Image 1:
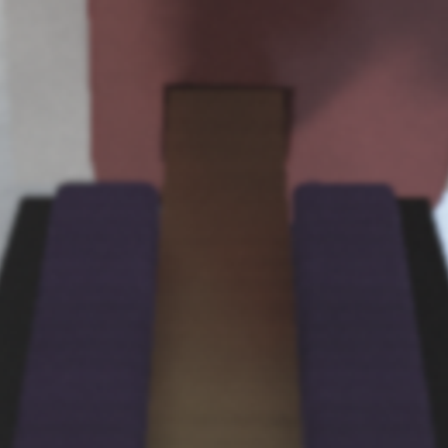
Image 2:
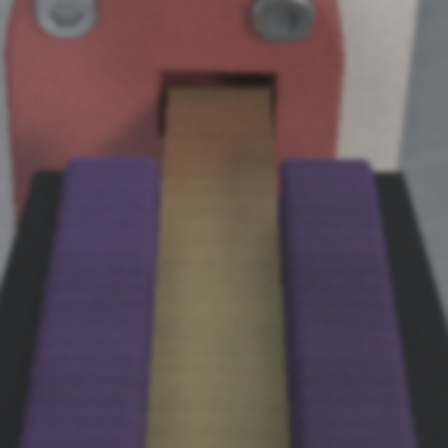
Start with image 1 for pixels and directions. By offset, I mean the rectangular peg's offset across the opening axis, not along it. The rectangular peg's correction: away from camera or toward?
Away from the camera.
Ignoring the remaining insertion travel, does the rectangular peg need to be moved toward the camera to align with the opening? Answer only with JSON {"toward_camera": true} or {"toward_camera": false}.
{"toward_camera": false}
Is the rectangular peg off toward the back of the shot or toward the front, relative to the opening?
Toward the front
